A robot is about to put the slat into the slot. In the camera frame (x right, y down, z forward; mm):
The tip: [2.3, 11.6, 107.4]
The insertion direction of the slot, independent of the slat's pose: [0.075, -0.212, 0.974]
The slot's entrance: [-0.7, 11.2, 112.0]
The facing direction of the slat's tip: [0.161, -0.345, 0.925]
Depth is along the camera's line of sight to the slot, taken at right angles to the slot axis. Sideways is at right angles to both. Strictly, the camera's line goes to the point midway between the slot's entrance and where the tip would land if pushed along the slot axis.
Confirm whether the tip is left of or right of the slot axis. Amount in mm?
right, 3.2 mm

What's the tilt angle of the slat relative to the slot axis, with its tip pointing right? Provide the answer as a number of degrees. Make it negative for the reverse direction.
3

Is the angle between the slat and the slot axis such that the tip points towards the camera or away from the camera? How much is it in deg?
towards, 9 degrees

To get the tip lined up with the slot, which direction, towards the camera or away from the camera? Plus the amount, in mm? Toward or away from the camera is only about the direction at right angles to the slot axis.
away, 1.2 mm
